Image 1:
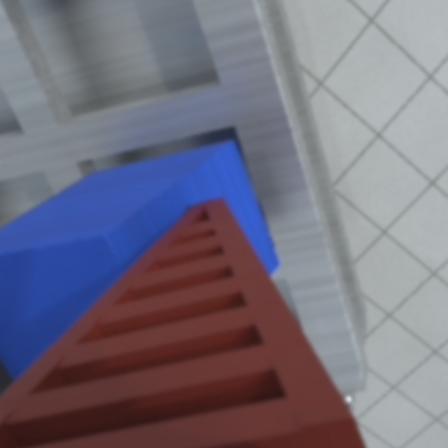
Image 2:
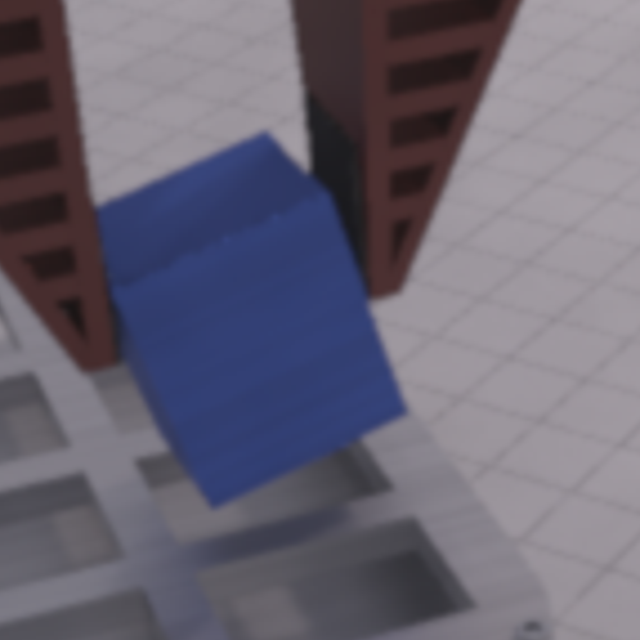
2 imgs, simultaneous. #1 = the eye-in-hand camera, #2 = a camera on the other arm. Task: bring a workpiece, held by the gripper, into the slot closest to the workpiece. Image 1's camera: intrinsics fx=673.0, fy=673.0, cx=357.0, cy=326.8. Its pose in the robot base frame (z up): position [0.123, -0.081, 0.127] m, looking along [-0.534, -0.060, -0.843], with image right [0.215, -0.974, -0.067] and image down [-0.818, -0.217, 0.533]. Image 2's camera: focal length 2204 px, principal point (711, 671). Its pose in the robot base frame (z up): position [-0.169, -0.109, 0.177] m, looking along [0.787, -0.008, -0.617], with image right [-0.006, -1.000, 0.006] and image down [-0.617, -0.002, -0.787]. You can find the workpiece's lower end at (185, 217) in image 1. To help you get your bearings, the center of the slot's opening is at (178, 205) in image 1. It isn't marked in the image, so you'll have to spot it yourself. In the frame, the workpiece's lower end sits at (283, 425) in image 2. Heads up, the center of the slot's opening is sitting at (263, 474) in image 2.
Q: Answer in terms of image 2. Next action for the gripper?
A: Swing the workpiece's back end 13° right and 2° farther from the camera, pivoting on its leading end. Roll it 3° clockwise, as seen from its back end. Shift the workpiece 3.3 mm left and 0.7 mm closer to the camera. Then slide it straight in.

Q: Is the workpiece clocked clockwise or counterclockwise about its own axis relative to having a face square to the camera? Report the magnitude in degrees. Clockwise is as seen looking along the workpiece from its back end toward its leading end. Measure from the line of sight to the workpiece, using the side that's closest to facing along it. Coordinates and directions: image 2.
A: Counterclockwise, 9°

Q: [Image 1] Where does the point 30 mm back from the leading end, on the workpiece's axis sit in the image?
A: (72, 314)

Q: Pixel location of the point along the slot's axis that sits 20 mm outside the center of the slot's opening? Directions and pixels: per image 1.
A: (138, 257)

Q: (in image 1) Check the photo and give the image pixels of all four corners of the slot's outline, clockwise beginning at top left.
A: (76, 162), (234, 125), (275, 246), (129, 275)

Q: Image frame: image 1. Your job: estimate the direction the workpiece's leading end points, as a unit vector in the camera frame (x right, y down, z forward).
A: [0.29, -0.54, 0.79]

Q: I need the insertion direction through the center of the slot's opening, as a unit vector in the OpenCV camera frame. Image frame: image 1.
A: [0.07, -0.53, 0.84]

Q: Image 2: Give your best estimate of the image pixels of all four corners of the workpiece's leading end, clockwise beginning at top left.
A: (160, 436), (348, 345), (409, 414), (212, 511)

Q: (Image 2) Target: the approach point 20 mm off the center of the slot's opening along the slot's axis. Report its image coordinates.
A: (244, 338)

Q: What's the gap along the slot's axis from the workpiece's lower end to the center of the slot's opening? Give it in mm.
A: 6.6 mm

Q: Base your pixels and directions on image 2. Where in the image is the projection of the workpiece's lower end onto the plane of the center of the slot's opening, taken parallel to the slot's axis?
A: (288, 468)

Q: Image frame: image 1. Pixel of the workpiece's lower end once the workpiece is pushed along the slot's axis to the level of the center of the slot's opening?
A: (196, 202)
